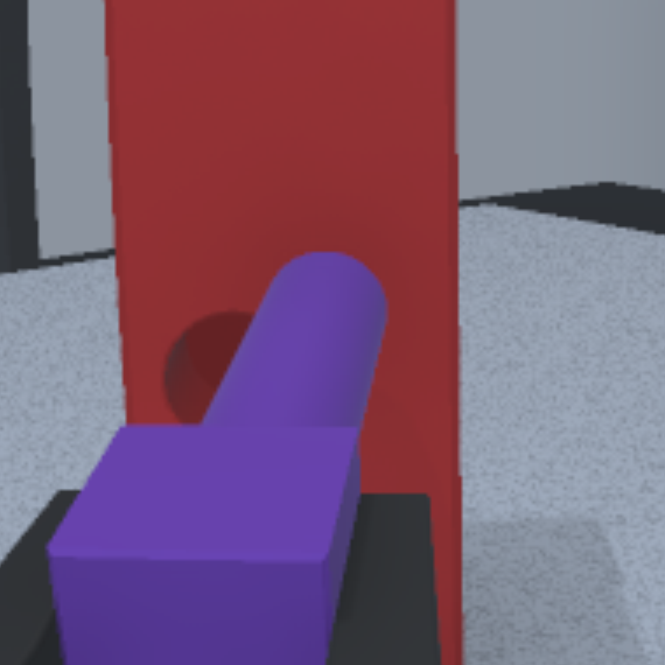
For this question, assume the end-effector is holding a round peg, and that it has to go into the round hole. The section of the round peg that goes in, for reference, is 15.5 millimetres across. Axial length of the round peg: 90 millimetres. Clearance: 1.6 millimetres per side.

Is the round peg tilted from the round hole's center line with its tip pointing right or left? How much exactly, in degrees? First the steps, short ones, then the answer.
Tip at (327, 306)
50 mm back along its center line: (271, 462)
If it were straight, that would be at (313, 419)
The difference has a component of 43.8 px left
At about 10.32 px/mm, that's 43.8 / 10.32 = 4.2 mm
Its back end leans asin(4.2 / 50) = 5° that way, so its tip points right
Answer: Right, 5°

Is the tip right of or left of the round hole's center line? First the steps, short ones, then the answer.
Tip at (327, 306), round hole at (234, 383)
Gap along the axis ≈ 2.3 mm
Pushed straight in, it lands at (328, 303)
Its miss has a component of 96.1 px right
Scale that way ≈ 7.65 px/mm
Offset = 96.1 / 7.65 = 12.6 mm
Answer: Right

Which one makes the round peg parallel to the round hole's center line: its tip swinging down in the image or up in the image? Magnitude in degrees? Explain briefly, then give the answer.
Tip at (327, 306)
50 mm back along its center line: (271, 462)
If it were straight, that would be at (313, 419)
The difference has a component of 42.9 px down in the image
At about 9.88 px/mm, that's 42.9 / 9.88 = 4.3 mm
Its back end leans asin(4.3 / 50) = 5° that way, so its tip points up in the image
Answer: Down, 5°

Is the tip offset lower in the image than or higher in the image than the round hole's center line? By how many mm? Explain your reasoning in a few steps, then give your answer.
Tip at (327, 306), round hole at (234, 383)
Gap along the axis ≈ 2.3 mm
Pushed straight in, it lands at (328, 303)
Its miss has a component of 78.6 px up in the image
Scale that way ≈ 7.47 px/mm
Offset = 78.6 / 7.47 = 10.5 mm
Answer: Higher, 10.5 mm

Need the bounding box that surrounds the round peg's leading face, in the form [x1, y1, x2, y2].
[278, 259, 376, 353]

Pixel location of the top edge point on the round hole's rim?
(231, 314)

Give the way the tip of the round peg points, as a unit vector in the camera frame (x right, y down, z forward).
[0.01, -0.33, 0.94]

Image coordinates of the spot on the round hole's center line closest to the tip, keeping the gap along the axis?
(233, 388)

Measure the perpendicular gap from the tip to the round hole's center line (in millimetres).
16.4 mm
